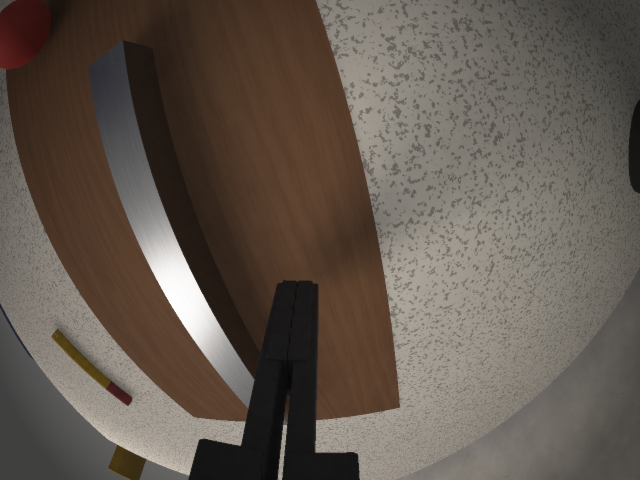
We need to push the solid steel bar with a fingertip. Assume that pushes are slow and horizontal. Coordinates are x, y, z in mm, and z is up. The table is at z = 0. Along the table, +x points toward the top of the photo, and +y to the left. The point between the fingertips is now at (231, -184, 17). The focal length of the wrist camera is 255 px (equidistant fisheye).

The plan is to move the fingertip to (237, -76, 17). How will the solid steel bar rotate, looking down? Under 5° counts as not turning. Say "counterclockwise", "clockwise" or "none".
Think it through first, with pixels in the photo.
The push goes from (298, 302) to (122, 280).
In the photo, it goes mostly left.
The center of mass is at (204, 304). Projected to the push's height, it's at (200, 311).
The push's line passes above the center of mass.
Pushing left, above the center of mass, turns it counterclockwise.
Answer: counterclockwise
